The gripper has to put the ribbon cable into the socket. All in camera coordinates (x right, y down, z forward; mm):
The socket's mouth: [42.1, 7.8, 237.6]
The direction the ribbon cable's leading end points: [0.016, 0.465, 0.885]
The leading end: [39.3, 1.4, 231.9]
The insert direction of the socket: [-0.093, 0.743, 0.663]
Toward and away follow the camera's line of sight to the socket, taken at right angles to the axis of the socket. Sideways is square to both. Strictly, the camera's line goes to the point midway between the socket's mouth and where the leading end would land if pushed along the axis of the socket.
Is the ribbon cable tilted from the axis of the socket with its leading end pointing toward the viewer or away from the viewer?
away

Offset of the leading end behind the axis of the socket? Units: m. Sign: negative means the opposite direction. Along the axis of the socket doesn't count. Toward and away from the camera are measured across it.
-0.0011

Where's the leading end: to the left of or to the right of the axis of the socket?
left
